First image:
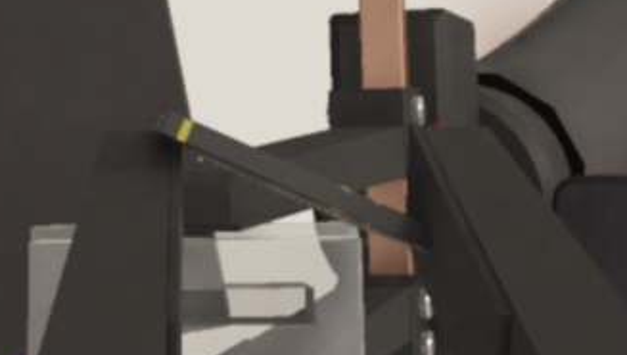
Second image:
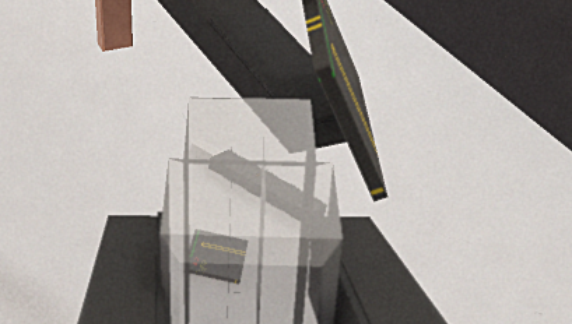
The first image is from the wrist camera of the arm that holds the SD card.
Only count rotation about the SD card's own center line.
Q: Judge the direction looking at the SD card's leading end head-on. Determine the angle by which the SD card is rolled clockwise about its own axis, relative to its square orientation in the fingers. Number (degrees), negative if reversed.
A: -24.4
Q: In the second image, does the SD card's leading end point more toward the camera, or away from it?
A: Toward
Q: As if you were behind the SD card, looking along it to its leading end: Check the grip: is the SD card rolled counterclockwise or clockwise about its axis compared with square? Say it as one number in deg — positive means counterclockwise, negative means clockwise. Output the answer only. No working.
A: -24.4
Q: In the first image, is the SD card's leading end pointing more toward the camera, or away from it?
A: Away
